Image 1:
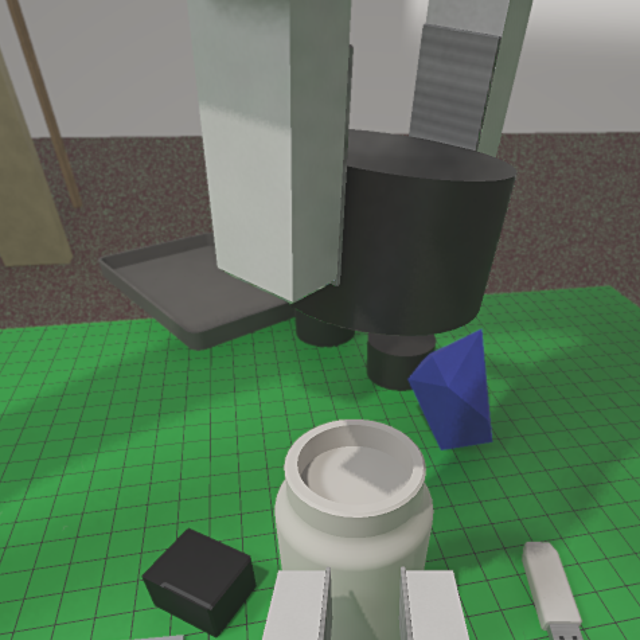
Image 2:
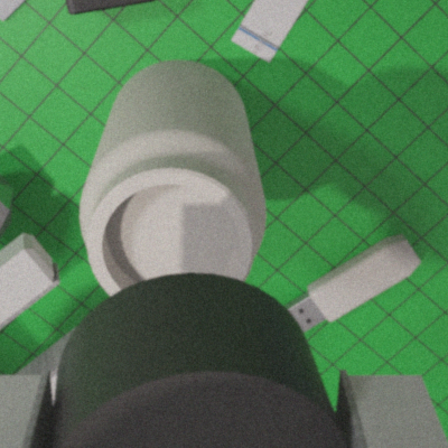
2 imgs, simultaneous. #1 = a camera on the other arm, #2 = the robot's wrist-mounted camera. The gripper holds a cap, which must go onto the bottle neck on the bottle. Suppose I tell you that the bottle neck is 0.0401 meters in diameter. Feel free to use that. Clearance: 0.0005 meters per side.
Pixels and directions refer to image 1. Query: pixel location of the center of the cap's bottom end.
[377, 288]
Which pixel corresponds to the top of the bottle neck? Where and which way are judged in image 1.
[355, 461]
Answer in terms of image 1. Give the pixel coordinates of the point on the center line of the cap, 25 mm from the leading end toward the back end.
[395, 162]
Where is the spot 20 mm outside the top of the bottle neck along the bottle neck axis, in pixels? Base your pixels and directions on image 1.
[356, 404]
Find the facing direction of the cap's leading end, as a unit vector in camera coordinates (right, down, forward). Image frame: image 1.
[-0.12, 0.78, 0.62]
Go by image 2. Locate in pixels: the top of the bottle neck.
[171, 248]
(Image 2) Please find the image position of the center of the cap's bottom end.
[186, 383]
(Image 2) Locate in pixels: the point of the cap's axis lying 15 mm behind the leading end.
[193, 442]
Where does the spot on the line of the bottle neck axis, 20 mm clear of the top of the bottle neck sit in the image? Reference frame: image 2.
[168, 289]
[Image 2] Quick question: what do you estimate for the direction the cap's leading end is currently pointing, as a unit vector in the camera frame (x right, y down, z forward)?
[-0.09, -0.40, 0.91]
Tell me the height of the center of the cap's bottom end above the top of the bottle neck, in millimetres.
51 mm
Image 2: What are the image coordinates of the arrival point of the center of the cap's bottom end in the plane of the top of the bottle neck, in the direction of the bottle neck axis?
[188, 255]
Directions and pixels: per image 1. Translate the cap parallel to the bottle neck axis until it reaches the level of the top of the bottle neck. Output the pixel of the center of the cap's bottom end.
[369, 456]
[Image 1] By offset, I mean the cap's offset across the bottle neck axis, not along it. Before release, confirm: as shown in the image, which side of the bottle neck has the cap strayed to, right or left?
Right
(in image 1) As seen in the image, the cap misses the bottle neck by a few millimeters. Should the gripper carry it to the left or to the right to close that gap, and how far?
To the left, 4 mm
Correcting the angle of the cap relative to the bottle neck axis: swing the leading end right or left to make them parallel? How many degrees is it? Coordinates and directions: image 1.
Right, 5°
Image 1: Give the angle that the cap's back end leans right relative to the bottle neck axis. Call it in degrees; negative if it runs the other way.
5
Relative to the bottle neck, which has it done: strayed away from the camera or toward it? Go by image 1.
away
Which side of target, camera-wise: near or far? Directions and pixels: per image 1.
Far.
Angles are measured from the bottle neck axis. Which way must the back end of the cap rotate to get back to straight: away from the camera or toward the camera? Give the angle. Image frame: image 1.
Toward the camera, 3°
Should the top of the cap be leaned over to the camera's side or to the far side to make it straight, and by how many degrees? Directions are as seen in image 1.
To the camera's side, 3 degrees.
